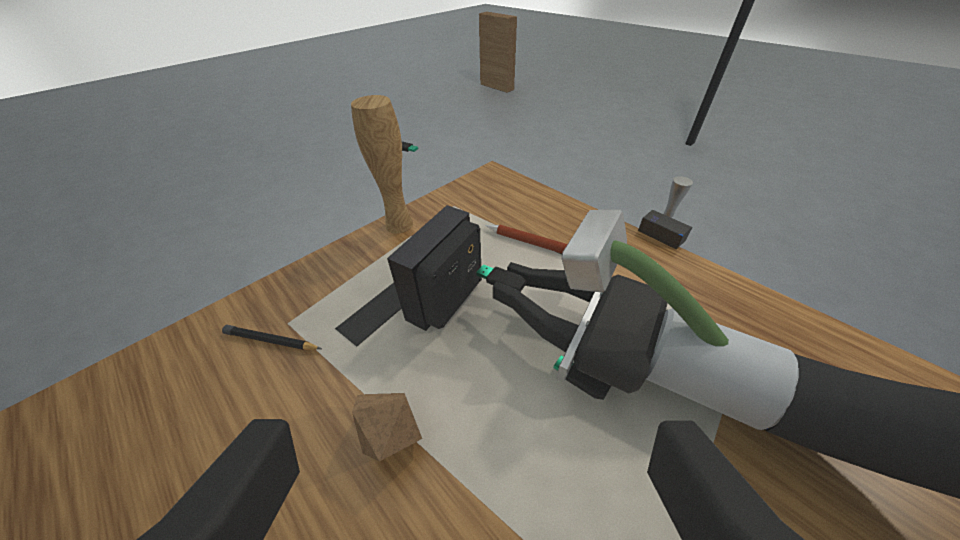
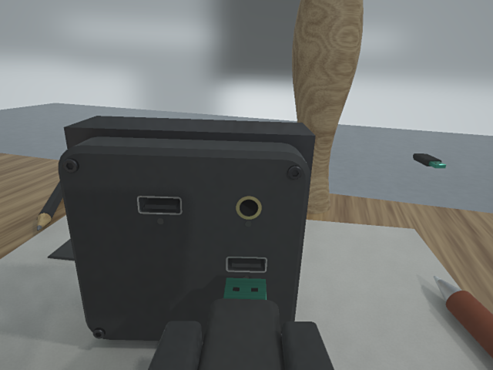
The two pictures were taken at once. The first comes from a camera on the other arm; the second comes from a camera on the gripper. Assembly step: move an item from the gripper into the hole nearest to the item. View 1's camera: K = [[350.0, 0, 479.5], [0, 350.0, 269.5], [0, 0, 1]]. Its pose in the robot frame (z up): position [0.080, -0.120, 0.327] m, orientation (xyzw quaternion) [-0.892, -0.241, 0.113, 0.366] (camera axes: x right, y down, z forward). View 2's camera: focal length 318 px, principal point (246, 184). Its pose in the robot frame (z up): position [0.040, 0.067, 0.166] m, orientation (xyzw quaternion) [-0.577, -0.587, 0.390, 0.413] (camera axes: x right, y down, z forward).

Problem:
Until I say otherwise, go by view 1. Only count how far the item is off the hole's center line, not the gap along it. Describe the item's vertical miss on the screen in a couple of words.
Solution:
Too far down
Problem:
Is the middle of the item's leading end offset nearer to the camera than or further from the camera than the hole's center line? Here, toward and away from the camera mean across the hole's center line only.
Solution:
Further
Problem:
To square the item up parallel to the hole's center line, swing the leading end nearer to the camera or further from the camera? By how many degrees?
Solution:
4° nearer
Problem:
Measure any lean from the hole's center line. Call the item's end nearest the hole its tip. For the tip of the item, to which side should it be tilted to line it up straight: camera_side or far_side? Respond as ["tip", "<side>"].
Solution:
["tip", "camera_side"]
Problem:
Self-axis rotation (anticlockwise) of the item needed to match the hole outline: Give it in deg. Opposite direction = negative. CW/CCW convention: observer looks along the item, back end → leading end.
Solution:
-1
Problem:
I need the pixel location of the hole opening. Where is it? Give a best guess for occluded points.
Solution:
(471, 265)
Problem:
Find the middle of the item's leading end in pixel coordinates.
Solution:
(479, 269)
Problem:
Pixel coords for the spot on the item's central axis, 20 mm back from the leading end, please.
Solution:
(498, 277)
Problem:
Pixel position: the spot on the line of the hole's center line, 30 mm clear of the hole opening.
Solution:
(500, 277)
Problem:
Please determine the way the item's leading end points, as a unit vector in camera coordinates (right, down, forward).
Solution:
[-0.84, -0.33, 0.44]
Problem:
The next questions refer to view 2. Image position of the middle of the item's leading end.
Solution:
(245, 284)
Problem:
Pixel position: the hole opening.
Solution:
(246, 264)
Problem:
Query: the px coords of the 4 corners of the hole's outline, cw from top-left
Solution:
(227, 257), (265, 258), (265, 271), (227, 270)
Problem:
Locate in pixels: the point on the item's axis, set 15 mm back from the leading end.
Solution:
(244, 318)
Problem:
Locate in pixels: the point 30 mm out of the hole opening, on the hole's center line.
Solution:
(247, 337)
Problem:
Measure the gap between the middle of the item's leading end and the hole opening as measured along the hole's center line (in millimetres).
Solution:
9
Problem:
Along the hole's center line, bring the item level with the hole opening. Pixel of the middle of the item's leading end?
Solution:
(245, 267)
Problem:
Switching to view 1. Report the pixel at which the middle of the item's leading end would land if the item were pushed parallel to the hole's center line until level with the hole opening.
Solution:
(471, 266)
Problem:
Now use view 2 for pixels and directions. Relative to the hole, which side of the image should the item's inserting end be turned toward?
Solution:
Left
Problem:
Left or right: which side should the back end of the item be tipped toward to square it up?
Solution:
Right
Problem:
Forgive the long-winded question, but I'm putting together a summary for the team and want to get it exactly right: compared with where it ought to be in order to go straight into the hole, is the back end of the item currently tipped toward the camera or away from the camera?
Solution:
Toward
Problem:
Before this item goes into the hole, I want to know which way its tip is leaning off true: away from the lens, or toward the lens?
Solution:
Away from the lens
